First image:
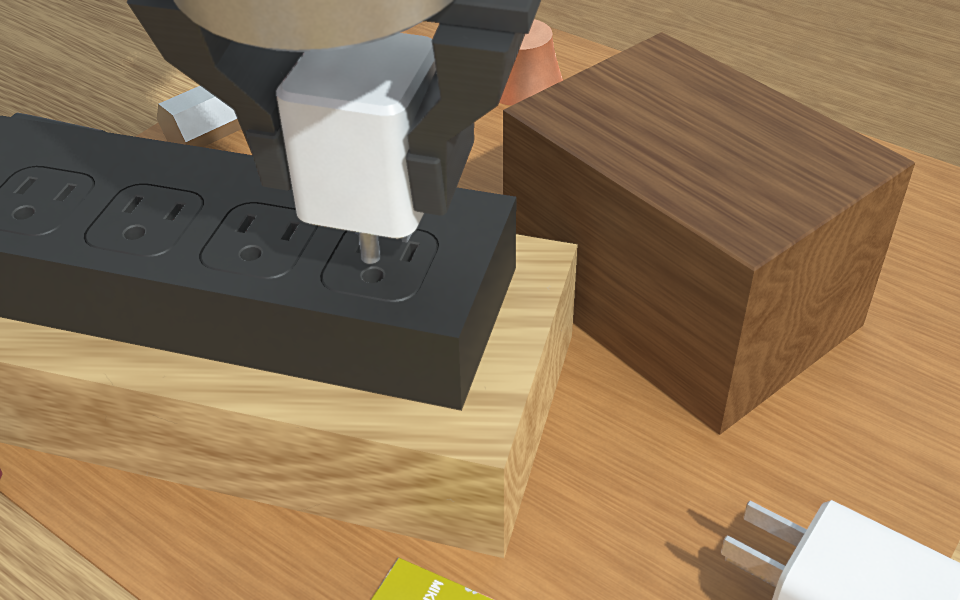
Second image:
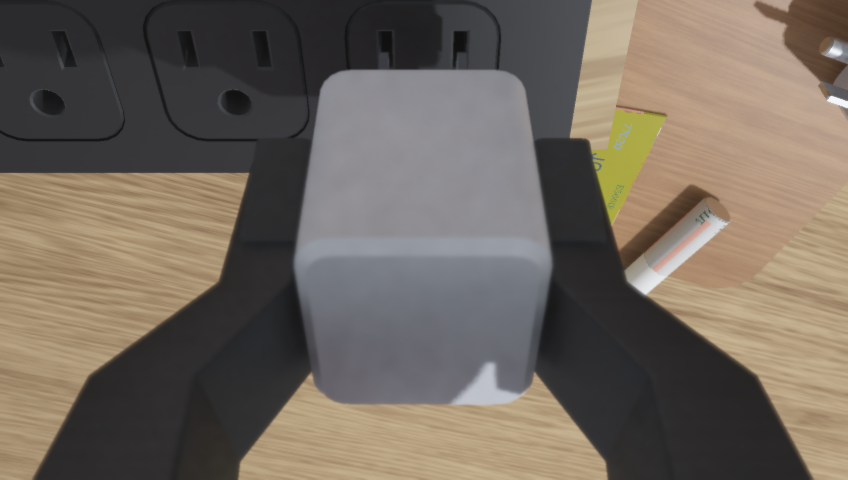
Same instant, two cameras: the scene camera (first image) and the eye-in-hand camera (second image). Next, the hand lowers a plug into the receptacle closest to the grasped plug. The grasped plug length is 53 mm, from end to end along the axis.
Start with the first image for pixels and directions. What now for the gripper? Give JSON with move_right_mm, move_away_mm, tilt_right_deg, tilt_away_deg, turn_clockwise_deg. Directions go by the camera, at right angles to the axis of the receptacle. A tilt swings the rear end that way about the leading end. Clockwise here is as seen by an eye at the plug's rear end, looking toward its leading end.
{"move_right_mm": 0.0, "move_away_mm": 0.0, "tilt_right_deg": 0, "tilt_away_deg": 0, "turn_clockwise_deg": 0}
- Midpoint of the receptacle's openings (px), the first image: [380, 259]
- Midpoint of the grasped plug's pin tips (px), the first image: [378, 244]
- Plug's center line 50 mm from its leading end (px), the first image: [360, 74]
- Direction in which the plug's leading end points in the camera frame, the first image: [0.02, 0.72, 0.69]
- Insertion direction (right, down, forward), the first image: [0.02, 0.73, 0.69]
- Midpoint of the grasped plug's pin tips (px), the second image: [422, 93]
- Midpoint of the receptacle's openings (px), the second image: [422, 76]
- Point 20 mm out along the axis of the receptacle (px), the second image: [422, 146]
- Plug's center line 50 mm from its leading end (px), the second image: [423, 320]
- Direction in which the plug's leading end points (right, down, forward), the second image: [0.00, -0.71, 0.70]
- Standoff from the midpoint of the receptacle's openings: 5 mm
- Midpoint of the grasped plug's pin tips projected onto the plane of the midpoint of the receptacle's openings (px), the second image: [422, 76]
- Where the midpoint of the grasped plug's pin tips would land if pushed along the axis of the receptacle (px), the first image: [380, 259]
